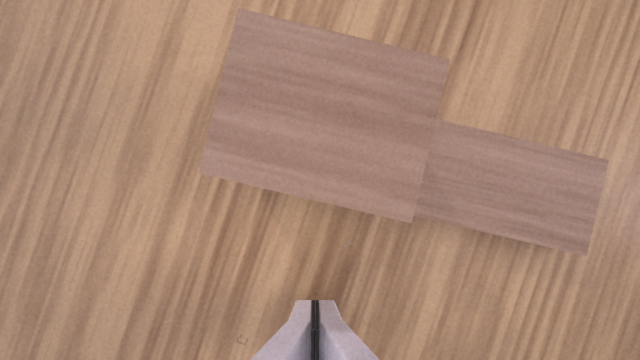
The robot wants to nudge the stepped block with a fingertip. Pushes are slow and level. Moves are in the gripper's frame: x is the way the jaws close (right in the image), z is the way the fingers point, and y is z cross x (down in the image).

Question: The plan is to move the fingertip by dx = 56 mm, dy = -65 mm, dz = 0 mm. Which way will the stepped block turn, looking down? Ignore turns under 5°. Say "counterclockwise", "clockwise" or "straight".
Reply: counterclockwise

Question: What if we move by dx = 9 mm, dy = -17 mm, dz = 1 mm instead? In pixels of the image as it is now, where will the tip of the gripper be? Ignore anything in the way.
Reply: [335, 286]

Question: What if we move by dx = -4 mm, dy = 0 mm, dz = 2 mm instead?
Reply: [304, 326]
